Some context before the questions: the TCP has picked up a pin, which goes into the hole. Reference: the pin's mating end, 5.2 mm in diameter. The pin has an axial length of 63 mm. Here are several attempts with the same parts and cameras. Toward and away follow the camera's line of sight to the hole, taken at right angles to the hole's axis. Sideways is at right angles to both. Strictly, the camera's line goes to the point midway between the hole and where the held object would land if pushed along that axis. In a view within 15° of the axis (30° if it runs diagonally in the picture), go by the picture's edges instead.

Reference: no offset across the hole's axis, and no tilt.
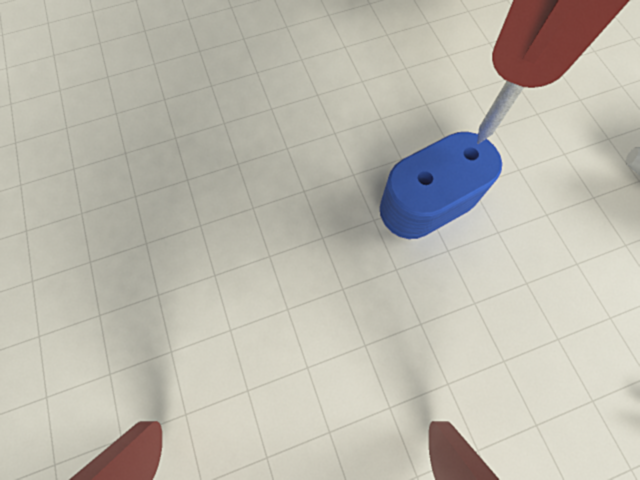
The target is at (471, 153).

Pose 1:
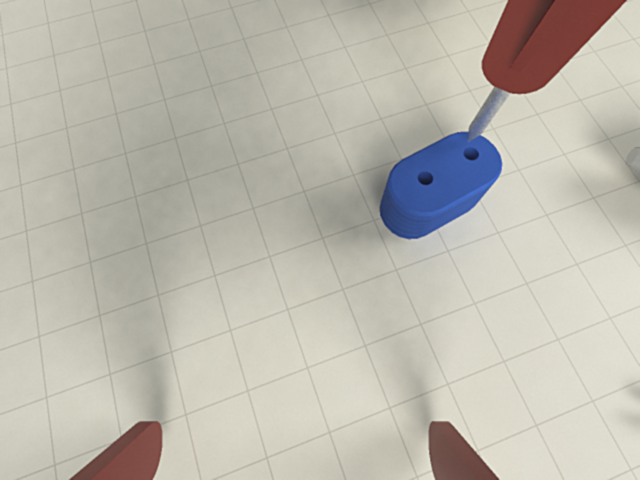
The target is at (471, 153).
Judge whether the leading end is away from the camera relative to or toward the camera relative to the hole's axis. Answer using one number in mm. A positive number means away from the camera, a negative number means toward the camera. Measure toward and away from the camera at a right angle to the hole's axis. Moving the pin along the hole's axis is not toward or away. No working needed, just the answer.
3.1
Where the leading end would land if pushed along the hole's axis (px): (466, 143)
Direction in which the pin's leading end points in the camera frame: [-0.02, 0.31, 0.95]

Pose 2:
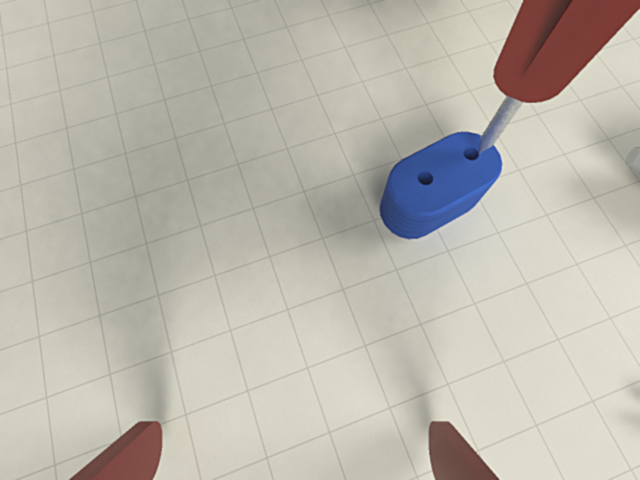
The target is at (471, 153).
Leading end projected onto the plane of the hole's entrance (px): (477, 154)
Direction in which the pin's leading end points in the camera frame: [0.01, 0.35, 0.94]

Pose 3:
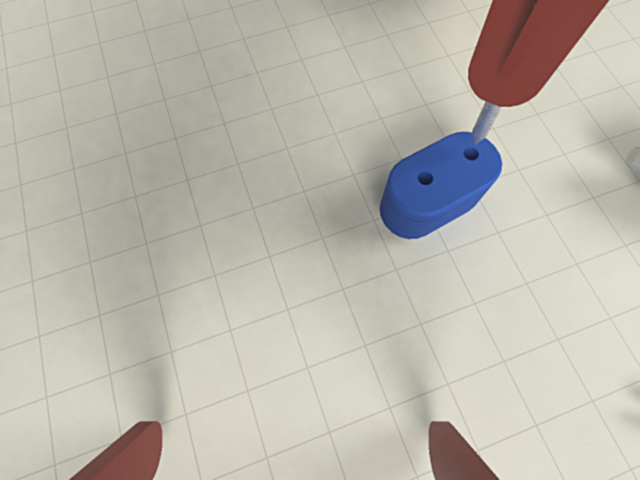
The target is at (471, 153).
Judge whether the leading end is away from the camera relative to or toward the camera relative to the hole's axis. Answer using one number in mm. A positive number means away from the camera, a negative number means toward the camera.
0.9
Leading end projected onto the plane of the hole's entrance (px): (469, 150)
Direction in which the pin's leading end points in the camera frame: [0.11, 0.28, 0.95]

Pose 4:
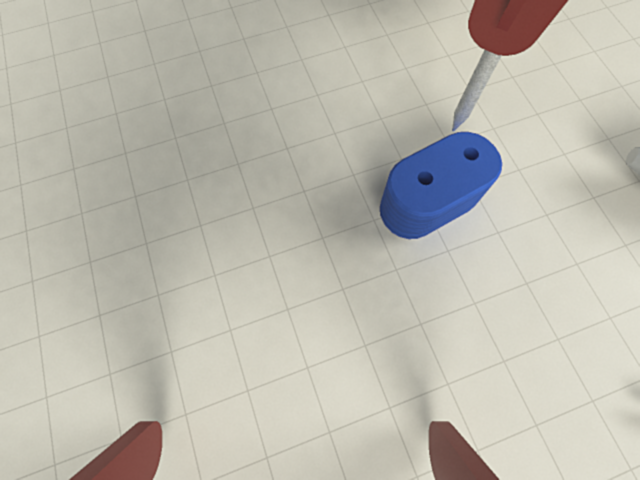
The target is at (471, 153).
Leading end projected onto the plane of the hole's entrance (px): (446, 143)
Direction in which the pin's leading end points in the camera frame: [-0.09, 0.50, 0.86]

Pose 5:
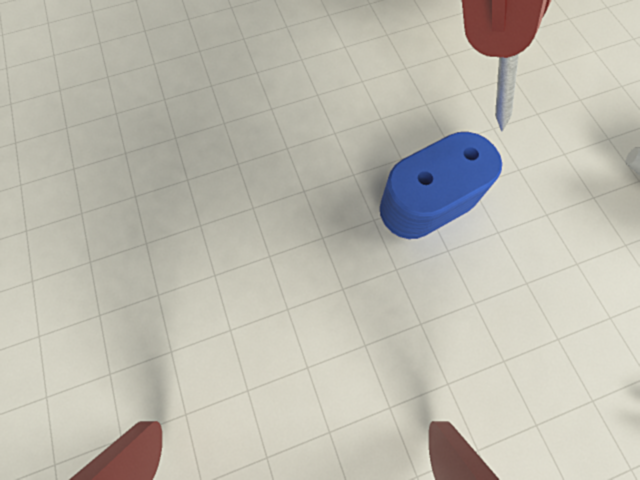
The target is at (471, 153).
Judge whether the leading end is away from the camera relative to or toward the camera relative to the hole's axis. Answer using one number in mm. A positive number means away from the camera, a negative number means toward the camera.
8.2
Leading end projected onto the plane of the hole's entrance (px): (492, 144)
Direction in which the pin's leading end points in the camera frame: [0.31, 0.48, 0.82]

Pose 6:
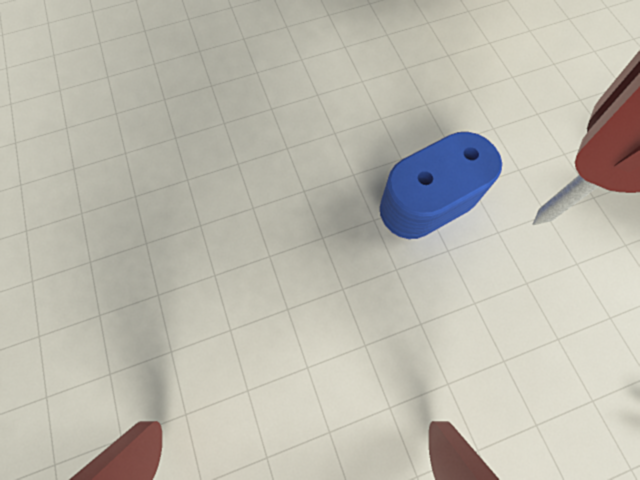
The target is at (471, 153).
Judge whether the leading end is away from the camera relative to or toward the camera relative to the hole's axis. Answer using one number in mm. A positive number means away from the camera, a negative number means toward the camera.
-14.8
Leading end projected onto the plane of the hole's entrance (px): (519, 235)
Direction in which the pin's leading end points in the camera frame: [0.00, 0.36, 0.93]

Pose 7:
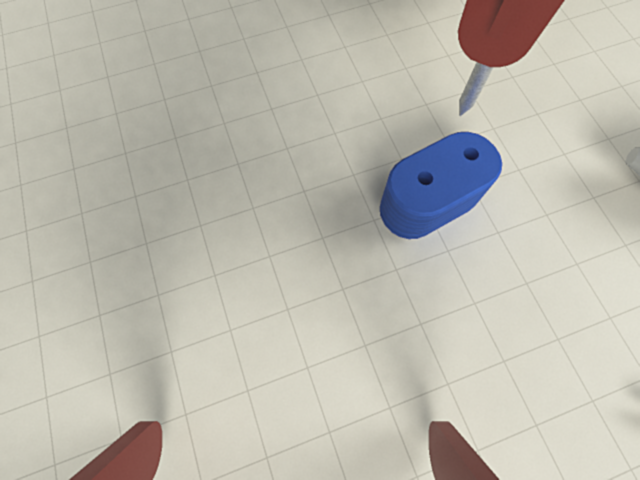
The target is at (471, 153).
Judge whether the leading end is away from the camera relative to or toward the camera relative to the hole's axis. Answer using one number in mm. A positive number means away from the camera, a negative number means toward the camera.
5.5
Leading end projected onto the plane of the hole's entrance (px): (452, 131)
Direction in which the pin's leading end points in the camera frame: [0.06, 0.26, 0.96]
